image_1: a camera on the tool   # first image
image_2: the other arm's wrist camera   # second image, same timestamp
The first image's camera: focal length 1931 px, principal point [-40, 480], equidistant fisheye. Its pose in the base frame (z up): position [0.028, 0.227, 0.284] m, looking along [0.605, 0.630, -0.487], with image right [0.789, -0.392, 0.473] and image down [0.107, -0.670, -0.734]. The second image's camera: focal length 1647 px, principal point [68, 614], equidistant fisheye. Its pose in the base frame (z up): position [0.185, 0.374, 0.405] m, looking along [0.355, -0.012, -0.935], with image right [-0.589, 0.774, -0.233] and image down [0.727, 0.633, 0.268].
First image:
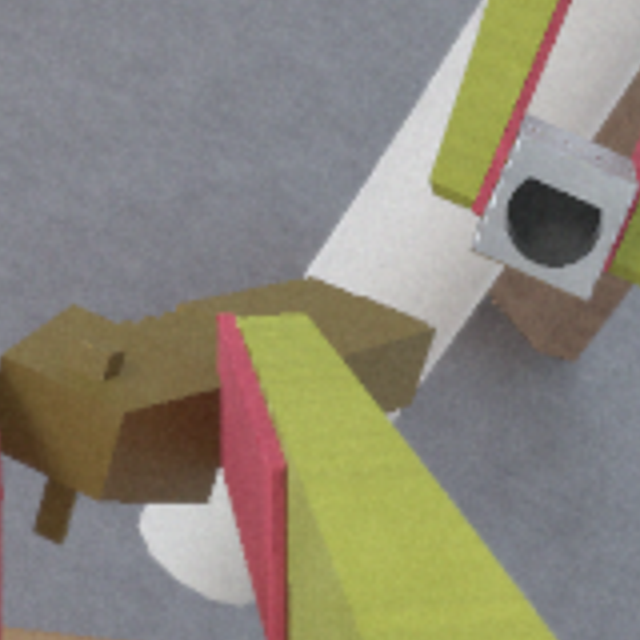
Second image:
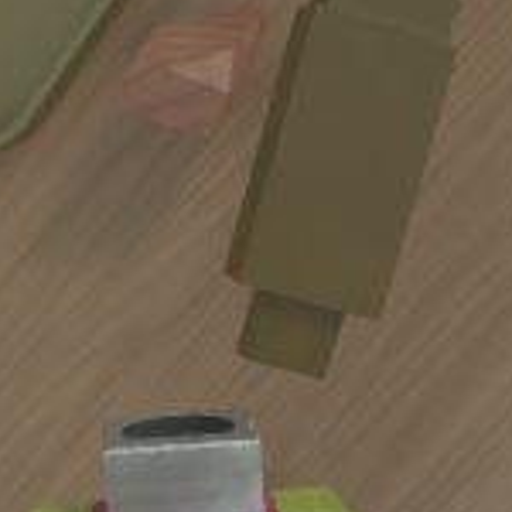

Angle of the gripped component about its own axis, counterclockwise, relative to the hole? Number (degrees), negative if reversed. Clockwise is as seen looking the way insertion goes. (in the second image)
6

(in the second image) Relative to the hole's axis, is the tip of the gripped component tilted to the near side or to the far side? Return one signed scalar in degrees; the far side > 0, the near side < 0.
-3

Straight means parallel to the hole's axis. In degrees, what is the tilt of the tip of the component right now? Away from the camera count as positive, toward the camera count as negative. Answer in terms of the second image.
-3°

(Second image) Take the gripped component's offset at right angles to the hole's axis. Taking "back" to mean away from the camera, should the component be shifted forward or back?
forward

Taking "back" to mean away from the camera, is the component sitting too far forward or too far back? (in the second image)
too far back

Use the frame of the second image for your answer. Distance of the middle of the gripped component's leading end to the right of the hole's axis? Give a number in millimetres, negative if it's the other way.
12.2

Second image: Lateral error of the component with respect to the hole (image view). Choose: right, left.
Right

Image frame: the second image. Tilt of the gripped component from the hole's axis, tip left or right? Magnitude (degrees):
left, 19°
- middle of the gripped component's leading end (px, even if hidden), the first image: [390, 332]
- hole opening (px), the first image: [554, 219]
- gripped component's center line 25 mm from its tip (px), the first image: [305, 355]
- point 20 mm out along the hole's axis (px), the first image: [552, 249]
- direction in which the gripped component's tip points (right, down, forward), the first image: [0.59, -0.18, 0.79]
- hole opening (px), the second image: [177, 428]
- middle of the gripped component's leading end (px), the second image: [280, 365]
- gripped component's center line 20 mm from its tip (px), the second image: [325, 208]
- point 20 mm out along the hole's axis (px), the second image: [164, 246]
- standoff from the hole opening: 2.0 mm
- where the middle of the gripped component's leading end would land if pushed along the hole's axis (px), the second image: [281, 381]
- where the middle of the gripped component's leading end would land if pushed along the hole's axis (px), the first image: [391, 328]
